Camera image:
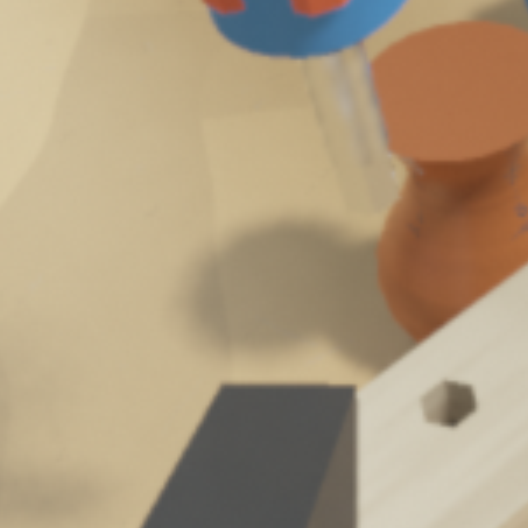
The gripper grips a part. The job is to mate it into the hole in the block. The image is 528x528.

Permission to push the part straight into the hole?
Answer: Not yet. Move the part 4.0 mm right and 7.5 mm toward the camera. Then slide it straight in.
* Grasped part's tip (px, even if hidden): [372, 196]
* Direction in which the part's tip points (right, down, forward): [0.09, 0.74, 0.66]
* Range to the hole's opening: 25.5 cm
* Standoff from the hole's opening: 38.1 mm
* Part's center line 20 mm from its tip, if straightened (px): [346, 88]
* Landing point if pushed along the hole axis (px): [413, 371]
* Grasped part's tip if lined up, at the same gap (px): [410, 227]
